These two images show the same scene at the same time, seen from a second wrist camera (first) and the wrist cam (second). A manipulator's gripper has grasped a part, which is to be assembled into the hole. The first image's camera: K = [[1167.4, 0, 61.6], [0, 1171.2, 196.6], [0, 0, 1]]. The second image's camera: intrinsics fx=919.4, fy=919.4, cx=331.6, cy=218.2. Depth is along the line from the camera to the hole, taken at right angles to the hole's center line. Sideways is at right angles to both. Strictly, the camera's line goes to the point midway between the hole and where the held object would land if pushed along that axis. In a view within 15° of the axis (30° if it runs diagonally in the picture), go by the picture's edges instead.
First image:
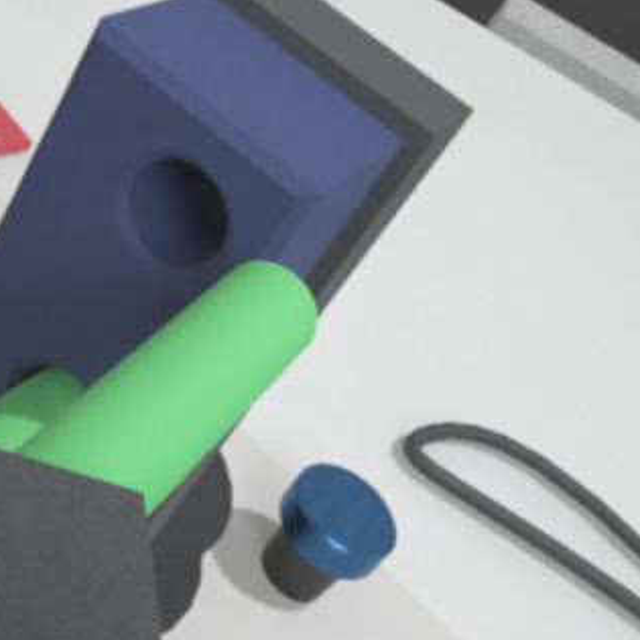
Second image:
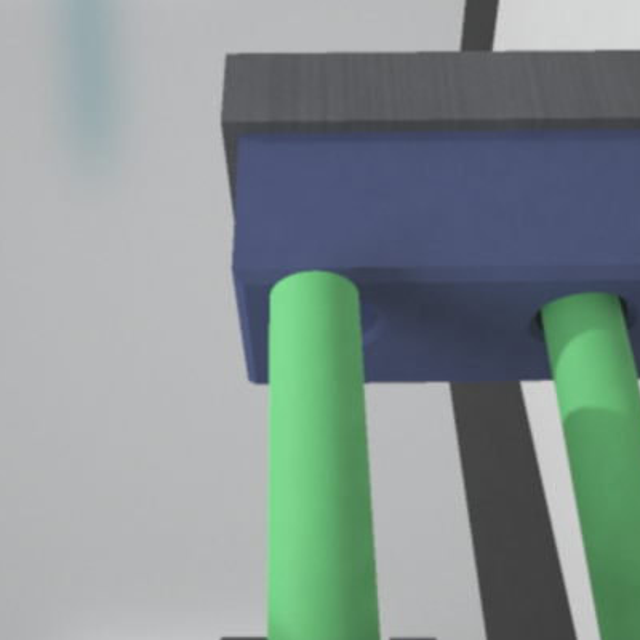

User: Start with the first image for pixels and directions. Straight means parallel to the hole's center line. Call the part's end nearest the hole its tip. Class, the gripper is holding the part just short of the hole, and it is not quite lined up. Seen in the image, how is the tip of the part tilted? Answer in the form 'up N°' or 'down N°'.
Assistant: up 3°
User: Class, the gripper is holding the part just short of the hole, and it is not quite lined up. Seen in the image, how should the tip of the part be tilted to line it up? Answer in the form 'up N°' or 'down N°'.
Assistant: down 3°
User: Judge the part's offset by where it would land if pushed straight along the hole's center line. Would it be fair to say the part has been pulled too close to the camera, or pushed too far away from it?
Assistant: pulled
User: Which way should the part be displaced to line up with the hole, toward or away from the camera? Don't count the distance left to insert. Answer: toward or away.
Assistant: away
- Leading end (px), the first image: (267, 310)
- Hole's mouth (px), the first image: (171, 216)
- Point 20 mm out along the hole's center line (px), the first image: (83, 264)
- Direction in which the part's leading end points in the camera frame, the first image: [0.56, -0.32, 0.77]
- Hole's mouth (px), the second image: (332, 324)
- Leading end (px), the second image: (314, 297)
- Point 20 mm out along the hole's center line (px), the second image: (334, 440)
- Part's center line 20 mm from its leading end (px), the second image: (317, 424)
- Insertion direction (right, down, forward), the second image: [-0.02, -0.80, 0.60]
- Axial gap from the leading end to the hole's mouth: 6.2 mm
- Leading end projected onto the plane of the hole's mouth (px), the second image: (314, 262)
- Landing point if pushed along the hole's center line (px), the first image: (290, 293)
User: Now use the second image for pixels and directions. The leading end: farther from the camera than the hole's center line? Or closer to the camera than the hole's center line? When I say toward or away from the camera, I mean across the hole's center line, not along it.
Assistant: Closer
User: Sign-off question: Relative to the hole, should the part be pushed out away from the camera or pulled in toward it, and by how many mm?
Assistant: Out away from the camera, 18.3 mm
